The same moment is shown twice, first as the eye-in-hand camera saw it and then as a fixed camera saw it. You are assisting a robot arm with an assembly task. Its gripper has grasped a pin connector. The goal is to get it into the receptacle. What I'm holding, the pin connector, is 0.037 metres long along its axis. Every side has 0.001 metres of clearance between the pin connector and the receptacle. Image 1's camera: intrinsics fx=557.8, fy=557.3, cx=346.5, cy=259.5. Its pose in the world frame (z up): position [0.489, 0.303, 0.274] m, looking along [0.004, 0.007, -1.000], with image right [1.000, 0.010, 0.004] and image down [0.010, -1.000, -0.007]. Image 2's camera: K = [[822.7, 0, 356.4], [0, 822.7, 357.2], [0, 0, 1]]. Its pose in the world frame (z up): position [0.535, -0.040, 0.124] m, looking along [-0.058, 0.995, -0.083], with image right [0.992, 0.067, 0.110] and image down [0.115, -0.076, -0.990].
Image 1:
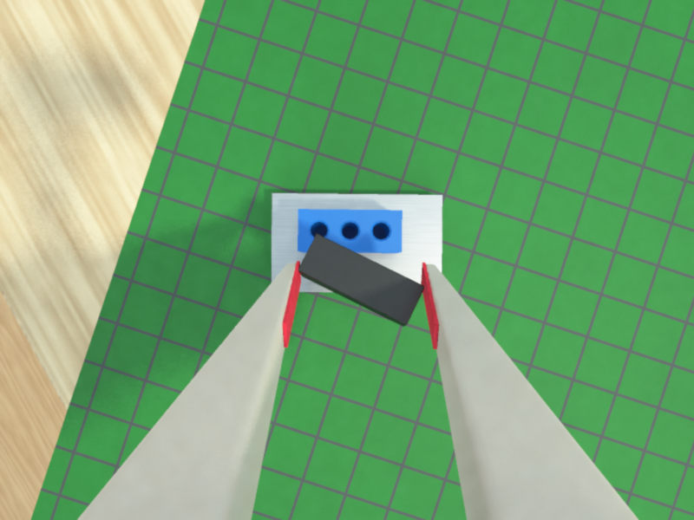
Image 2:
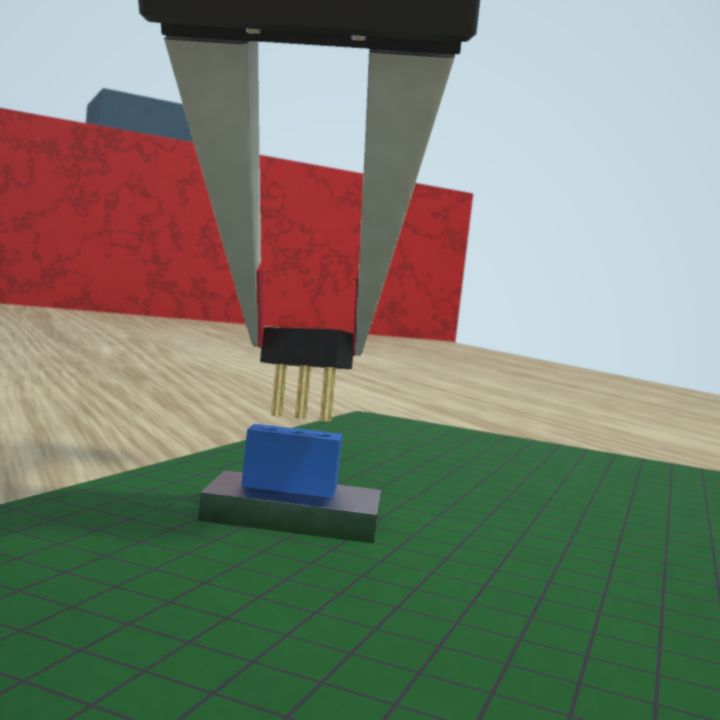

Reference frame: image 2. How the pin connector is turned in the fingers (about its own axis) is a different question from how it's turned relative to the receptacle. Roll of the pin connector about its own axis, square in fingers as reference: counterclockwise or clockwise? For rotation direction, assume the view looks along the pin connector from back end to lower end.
clockwise

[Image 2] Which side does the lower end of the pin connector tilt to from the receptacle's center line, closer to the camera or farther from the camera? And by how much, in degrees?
closer, 9 deg

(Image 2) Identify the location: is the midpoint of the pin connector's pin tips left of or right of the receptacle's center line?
right

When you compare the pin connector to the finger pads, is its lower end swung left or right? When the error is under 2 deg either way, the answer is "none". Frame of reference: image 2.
none

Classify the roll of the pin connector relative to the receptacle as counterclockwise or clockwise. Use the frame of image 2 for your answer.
clockwise

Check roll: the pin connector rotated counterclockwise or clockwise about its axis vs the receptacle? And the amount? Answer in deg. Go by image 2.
clockwise, 26 deg

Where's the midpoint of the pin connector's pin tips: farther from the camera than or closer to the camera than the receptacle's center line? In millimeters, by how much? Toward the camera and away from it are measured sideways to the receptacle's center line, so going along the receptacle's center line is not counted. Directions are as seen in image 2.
closer, 23 mm

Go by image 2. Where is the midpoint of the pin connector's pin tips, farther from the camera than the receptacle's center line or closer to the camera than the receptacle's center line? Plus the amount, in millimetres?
closer, 23 mm

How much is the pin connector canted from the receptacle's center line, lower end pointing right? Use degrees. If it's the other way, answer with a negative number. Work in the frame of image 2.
+1
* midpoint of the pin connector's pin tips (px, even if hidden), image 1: [360, 290]
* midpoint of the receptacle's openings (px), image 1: [350, 230]
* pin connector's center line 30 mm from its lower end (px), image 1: [361, 280]
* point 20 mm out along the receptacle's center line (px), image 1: [350, 227]
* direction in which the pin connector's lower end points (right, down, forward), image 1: [0.02, 0.15, 0.99]
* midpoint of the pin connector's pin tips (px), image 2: [300, 418]
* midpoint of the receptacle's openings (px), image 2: [295, 431]
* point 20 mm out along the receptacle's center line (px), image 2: [300, 386]
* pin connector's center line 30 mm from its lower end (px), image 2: [307, 346]
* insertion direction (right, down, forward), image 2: [-0.11, 0.99, 0.08]
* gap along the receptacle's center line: 10 mm
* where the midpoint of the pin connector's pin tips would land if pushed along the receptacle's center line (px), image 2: [297, 442]
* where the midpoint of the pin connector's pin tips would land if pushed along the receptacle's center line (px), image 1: [360, 289]

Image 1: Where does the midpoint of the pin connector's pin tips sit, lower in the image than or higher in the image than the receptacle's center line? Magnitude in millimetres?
lower, 23 mm

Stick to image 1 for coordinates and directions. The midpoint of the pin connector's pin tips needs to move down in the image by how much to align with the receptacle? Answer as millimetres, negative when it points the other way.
-23
